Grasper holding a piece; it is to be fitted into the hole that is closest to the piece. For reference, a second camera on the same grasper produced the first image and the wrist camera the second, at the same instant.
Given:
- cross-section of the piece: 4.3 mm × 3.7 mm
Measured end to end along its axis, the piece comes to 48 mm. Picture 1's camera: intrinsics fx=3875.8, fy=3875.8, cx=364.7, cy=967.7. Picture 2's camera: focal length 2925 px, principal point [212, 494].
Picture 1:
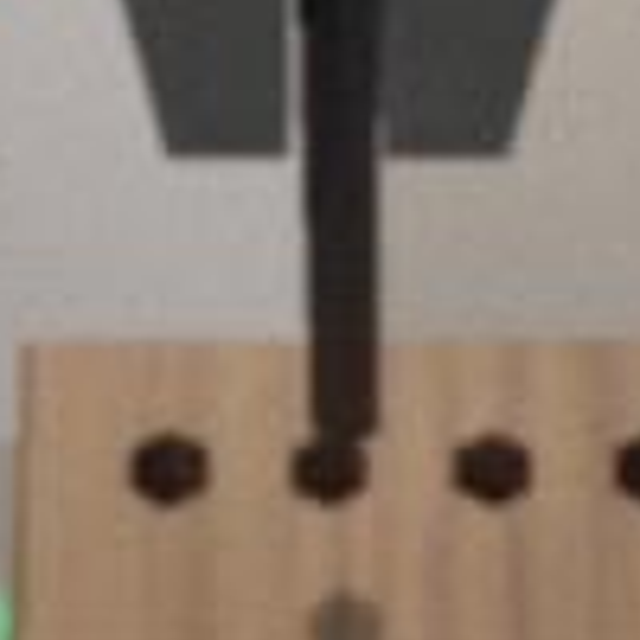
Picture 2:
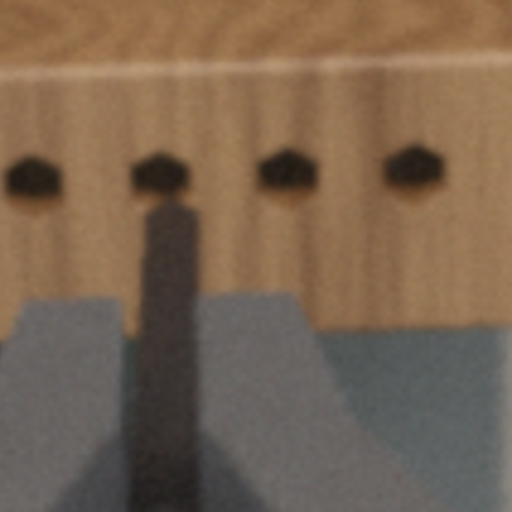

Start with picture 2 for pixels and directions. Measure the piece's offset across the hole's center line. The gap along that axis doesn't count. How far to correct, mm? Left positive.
0.8 mm
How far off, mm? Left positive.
-0.8 mm
